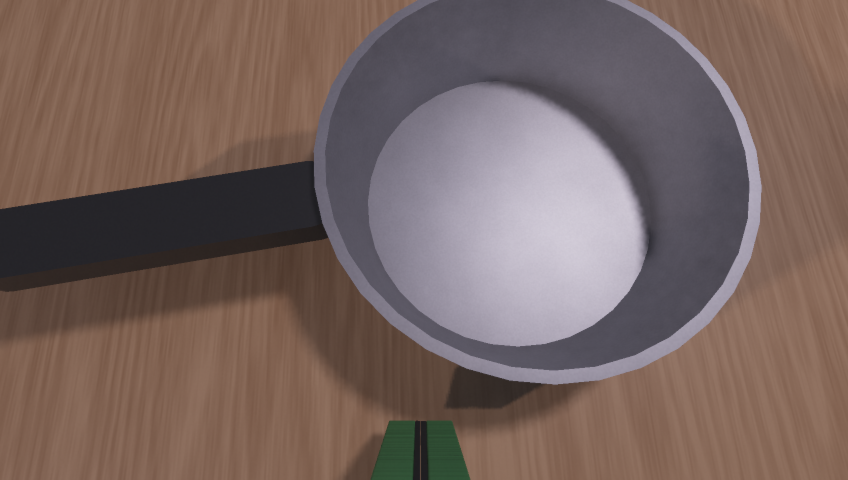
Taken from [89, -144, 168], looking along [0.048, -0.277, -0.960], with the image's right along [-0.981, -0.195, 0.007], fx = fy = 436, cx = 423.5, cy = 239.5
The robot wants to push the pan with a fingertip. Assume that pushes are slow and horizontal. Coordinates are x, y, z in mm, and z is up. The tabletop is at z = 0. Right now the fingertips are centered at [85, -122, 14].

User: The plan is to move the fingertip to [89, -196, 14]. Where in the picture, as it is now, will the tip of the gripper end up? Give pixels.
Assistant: [448, 224]

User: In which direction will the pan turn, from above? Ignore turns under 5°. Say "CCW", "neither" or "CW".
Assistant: CW

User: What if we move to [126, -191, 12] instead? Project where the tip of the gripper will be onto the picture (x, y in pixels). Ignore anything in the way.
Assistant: [350, 220]

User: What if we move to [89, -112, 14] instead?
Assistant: [402, 472]

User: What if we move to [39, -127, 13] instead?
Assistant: [563, 451]
